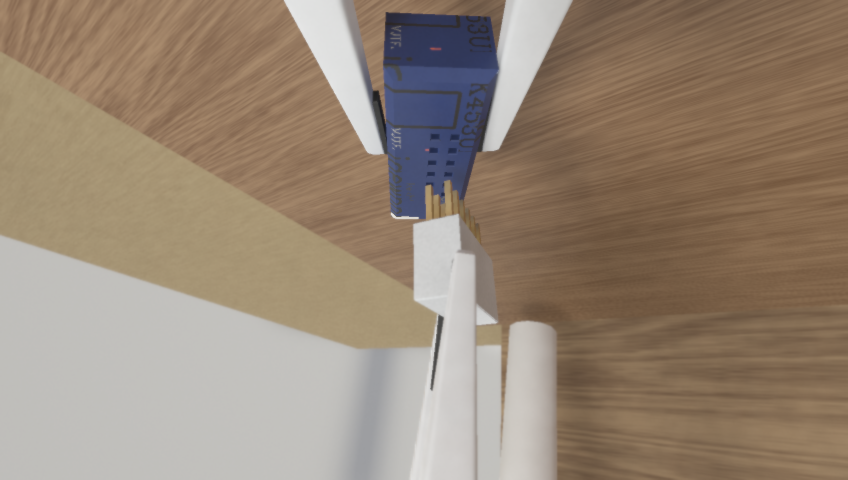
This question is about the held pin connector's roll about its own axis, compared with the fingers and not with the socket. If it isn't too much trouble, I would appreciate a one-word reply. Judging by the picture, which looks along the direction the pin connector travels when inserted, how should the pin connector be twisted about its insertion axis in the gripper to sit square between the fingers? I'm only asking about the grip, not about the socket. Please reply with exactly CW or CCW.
CW
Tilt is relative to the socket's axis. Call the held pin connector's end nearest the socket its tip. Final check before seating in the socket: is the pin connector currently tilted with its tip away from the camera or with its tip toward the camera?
It is tilted with its tip 3° toward the camera.
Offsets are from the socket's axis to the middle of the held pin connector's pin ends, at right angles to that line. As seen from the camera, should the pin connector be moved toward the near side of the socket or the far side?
near
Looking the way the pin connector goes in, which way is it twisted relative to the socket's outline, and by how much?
Counterclockwise, 26°
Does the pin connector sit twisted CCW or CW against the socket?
It sits twisted 26° CCW.
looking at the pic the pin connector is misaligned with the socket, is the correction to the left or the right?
to the left
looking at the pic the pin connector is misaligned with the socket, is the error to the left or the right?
to the right
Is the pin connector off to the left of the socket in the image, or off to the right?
It's off to the right.
